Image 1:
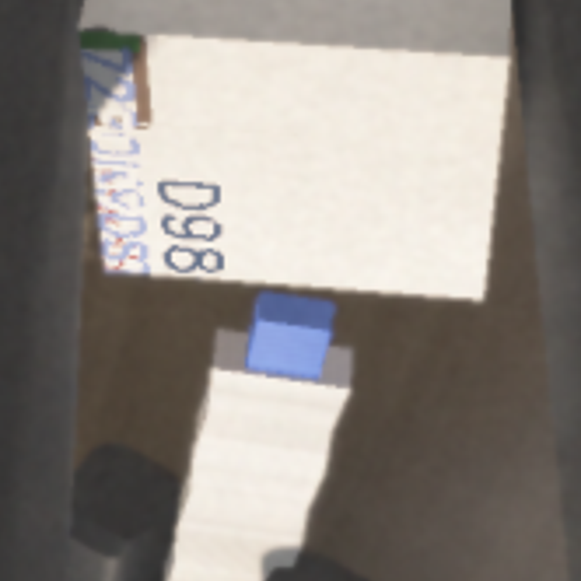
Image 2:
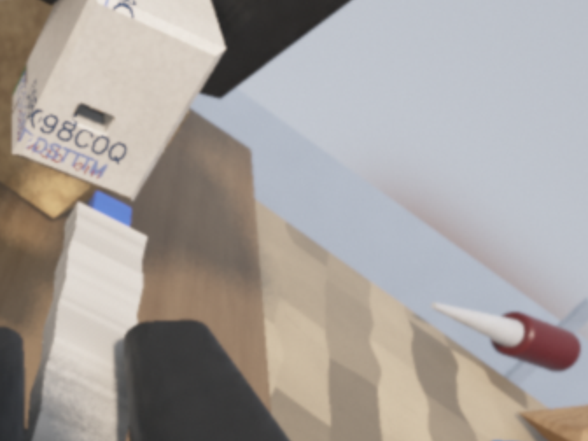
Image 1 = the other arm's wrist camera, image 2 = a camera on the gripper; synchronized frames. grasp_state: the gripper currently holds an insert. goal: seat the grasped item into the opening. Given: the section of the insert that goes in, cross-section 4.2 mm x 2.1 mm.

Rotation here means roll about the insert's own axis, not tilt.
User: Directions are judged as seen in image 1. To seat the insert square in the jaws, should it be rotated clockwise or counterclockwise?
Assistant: clockwise

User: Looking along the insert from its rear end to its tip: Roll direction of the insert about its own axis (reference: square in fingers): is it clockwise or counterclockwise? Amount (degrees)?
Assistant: 28 deg clockwise

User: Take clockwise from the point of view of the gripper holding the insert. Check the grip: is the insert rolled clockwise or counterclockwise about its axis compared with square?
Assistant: clockwise
